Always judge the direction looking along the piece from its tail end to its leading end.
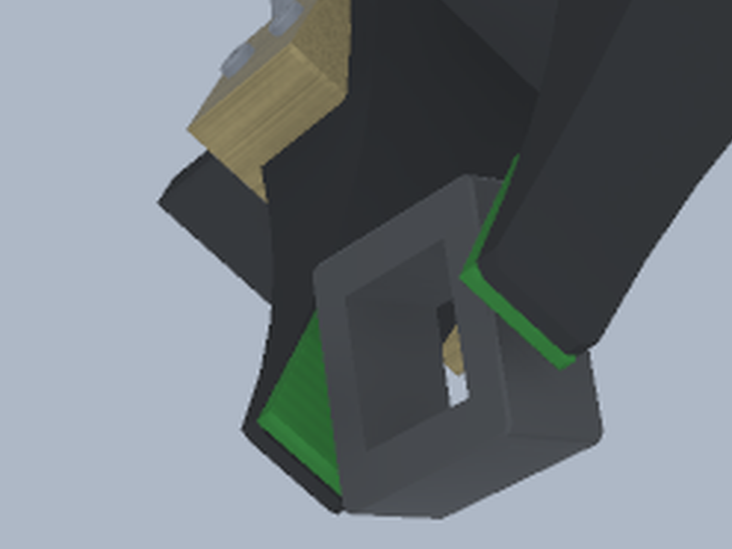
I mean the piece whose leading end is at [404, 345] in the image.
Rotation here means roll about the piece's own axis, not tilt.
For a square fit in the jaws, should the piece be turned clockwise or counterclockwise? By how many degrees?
Clockwise, 7.0°

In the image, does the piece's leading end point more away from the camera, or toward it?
Toward
